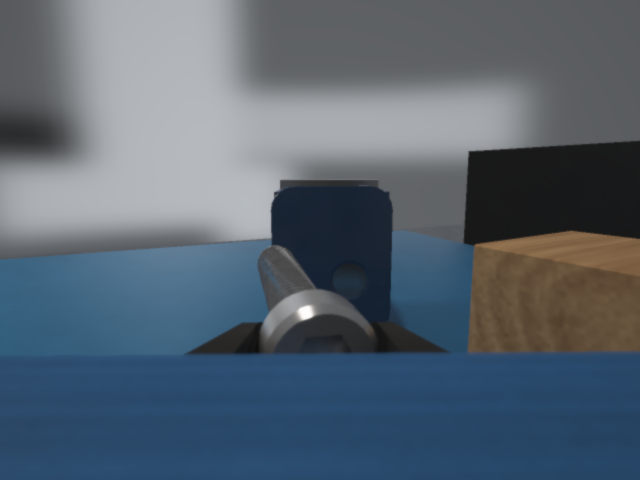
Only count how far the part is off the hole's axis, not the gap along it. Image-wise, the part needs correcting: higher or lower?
Lower

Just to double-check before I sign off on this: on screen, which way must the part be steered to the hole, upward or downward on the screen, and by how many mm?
Downward, 16 mm

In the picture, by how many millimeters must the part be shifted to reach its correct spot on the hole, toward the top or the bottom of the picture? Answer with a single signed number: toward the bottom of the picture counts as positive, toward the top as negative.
+16 mm

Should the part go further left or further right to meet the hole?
right

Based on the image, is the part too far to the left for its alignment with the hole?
Yes

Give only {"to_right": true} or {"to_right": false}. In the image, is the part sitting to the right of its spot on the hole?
{"to_right": false}

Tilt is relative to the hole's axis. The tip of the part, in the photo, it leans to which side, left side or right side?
left
